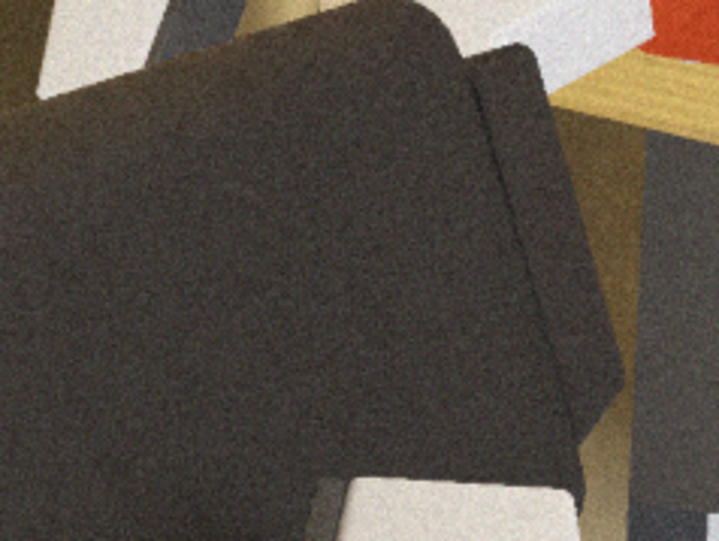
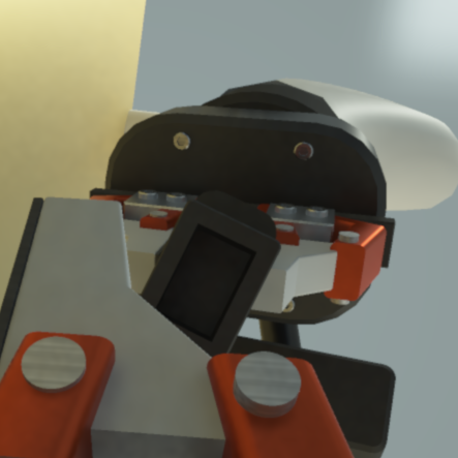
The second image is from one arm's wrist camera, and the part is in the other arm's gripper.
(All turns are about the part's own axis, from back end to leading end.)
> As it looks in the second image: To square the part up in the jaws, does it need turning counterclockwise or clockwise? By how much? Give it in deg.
Counterclockwise, 19°
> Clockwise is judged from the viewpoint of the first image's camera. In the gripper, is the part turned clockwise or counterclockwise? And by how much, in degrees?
Counterclockwise, 19°
